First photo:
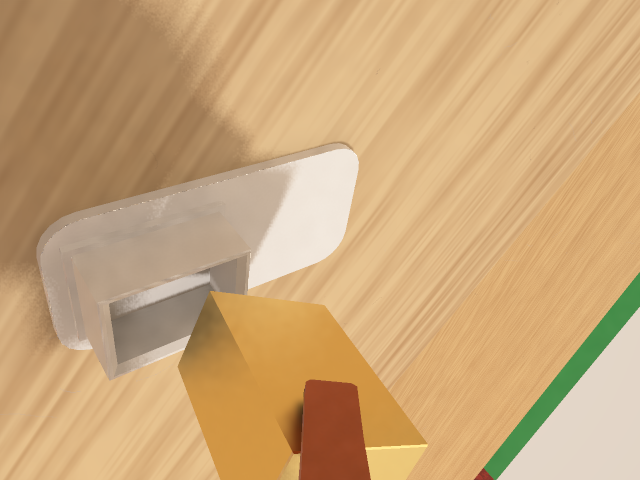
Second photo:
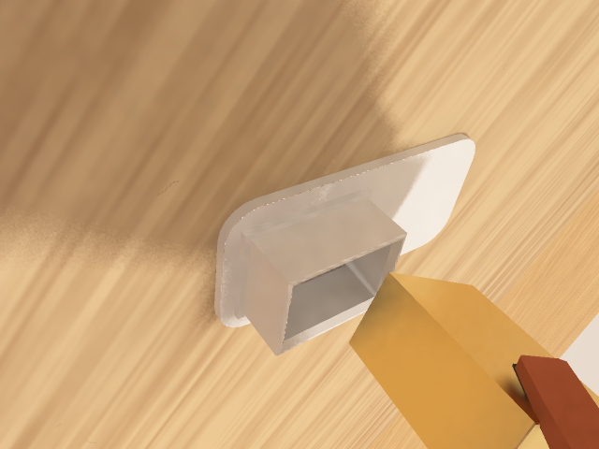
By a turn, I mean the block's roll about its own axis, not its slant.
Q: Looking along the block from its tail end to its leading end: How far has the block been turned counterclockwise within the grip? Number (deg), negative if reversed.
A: -19
